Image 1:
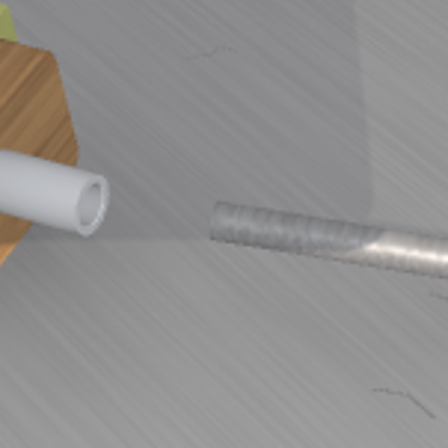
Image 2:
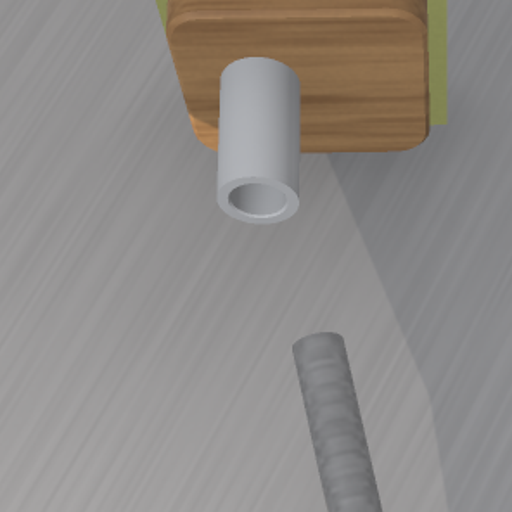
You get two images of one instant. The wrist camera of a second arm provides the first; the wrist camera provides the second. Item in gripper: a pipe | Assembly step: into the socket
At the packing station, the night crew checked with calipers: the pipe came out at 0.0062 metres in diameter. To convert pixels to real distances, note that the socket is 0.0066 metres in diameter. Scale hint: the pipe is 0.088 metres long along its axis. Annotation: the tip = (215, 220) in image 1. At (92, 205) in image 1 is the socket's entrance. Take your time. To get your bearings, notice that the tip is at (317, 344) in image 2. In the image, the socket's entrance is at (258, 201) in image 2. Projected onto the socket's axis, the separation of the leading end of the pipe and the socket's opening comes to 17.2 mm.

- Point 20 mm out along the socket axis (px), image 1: (207, 237)
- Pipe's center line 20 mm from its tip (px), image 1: (342, 241)
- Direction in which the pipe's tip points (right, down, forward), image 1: [-0.98, -0.16, 0.12]
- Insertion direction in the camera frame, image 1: [-0.92, -0.25, 0.31]
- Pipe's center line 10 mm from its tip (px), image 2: (335, 422)
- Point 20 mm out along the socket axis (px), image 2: (255, 352)
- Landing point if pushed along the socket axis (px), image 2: (318, 217)
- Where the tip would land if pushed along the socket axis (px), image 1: (118, 193)
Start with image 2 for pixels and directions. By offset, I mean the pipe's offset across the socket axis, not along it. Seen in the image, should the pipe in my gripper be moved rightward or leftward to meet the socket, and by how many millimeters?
Leftward, 7.2 mm
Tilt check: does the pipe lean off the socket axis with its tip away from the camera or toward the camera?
Toward
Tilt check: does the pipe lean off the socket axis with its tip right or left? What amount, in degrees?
12° left
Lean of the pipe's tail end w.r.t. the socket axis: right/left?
Right
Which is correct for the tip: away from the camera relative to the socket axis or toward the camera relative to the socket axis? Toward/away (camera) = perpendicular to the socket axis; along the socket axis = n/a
Away
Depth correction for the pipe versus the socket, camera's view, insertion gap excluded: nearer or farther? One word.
nearer
